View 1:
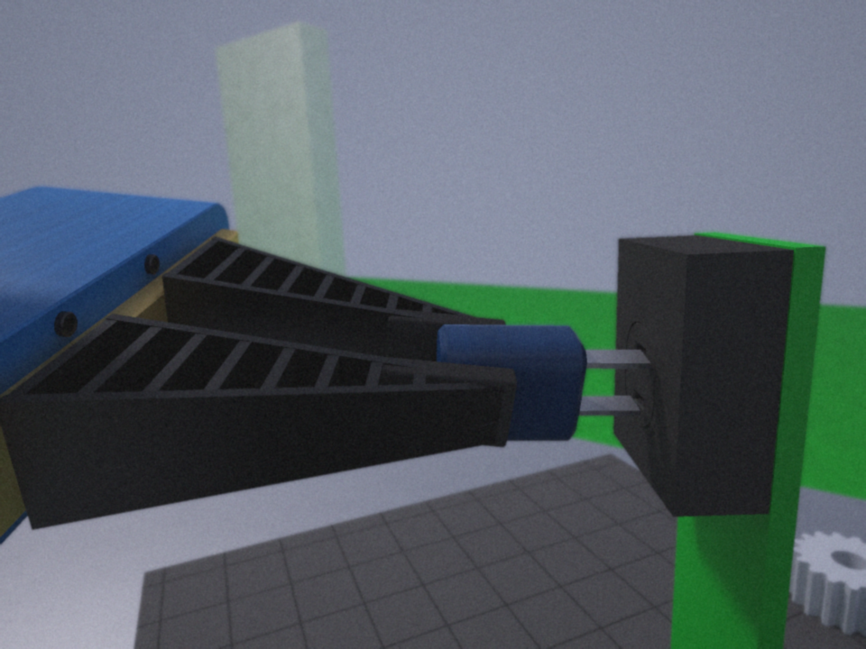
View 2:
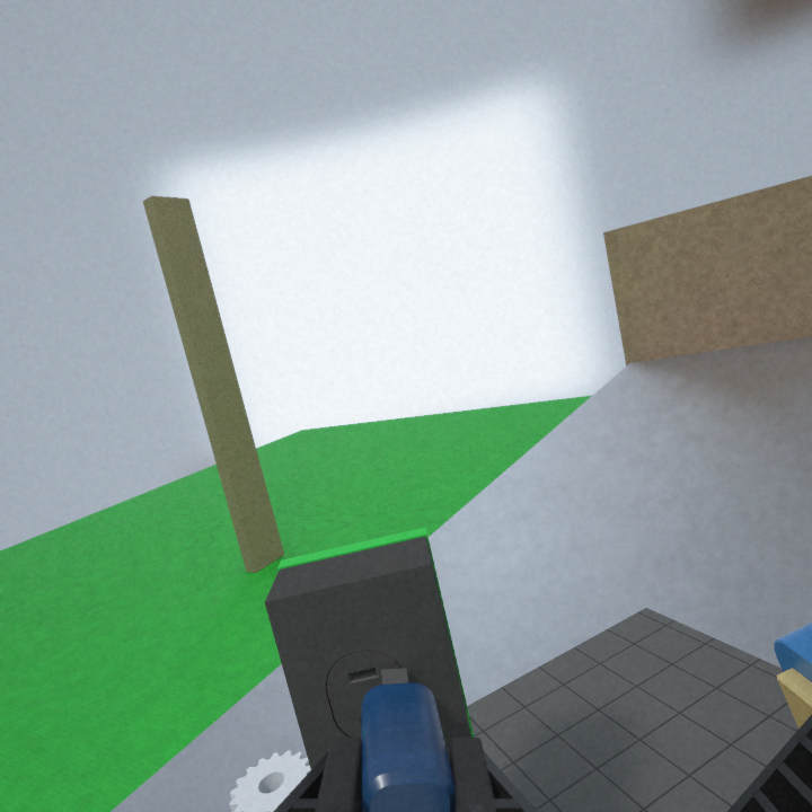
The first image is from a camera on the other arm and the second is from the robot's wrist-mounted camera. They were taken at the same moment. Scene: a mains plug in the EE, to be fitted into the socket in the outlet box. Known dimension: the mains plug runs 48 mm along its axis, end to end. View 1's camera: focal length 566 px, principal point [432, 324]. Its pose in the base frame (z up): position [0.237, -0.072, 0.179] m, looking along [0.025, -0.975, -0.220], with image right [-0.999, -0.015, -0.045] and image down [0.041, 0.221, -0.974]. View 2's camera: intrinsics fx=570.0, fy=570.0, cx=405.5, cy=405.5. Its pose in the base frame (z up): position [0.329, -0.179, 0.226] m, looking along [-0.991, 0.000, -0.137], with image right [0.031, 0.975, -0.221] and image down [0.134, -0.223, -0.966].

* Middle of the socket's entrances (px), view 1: [639, 374]
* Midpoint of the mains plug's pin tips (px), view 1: [641, 382]
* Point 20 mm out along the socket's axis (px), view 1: [557, 378]
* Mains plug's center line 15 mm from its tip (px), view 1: [577, 382]
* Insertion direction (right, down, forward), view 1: [1.00, -0.04, -0.03]
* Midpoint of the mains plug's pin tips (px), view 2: [394, 694]
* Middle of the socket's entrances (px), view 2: [368, 696]
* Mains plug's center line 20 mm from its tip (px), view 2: [399, 744]
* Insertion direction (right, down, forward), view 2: [-0.03, -0.13, 0.99]
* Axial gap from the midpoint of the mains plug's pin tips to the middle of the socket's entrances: 2 mm
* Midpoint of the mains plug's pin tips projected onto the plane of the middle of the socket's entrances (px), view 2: [394, 689]
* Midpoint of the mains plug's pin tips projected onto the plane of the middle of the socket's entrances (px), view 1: [649, 382]
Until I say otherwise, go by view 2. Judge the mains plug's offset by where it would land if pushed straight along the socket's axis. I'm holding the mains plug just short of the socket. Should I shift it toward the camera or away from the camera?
I should shift it away from the camera.
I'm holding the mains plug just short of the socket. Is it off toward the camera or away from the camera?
It's off toward the camera.
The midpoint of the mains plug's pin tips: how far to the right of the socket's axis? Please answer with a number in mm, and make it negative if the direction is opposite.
+7
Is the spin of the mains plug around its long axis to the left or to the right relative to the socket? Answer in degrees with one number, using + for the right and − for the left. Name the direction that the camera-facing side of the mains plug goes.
+12.9
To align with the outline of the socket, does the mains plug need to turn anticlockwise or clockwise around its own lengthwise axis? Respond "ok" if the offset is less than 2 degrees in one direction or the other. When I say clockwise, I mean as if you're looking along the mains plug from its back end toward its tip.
Anticlockwise
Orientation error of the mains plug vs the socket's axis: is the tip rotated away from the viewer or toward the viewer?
Away
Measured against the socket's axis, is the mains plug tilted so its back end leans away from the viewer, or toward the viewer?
Toward
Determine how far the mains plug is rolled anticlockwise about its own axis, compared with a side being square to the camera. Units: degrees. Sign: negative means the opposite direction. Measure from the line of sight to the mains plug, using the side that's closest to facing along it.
-5.7
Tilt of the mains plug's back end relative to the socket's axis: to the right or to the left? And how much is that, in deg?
2.8 degrees right
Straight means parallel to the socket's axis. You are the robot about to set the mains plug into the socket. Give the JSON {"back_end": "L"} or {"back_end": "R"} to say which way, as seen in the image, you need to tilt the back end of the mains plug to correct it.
{"back_end": "L"}
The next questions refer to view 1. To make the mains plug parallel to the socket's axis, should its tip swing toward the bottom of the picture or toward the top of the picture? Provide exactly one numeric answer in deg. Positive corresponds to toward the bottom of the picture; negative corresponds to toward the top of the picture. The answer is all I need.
-2.1
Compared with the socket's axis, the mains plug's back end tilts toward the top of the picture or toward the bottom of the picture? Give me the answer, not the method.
Up
